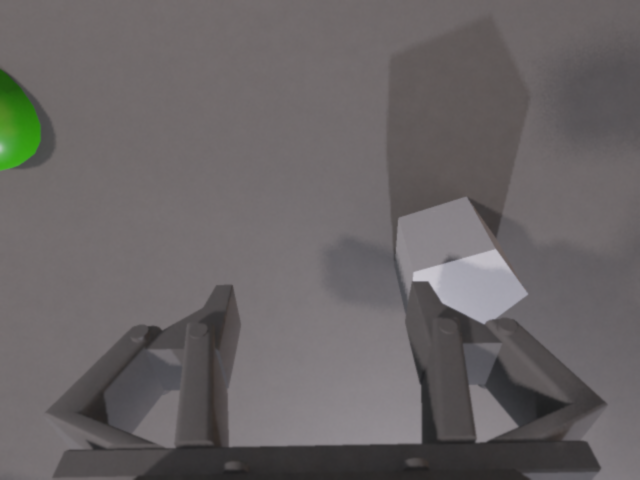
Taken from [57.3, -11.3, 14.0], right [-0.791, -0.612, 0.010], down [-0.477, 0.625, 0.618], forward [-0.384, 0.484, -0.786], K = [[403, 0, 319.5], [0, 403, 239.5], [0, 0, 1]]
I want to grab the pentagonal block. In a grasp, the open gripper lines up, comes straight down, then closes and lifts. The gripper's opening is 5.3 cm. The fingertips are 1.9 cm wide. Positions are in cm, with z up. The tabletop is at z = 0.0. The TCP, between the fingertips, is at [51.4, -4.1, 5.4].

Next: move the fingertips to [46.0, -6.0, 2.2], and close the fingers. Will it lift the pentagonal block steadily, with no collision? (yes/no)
yes

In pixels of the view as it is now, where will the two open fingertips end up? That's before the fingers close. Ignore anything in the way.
[392, 276] and [524, 273]

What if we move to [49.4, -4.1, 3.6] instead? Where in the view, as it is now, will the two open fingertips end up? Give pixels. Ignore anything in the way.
[293, 293] and [439, 290]

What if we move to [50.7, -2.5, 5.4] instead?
[231, 340] and [389, 337]

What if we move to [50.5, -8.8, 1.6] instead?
[352, 156] and [510, 152]
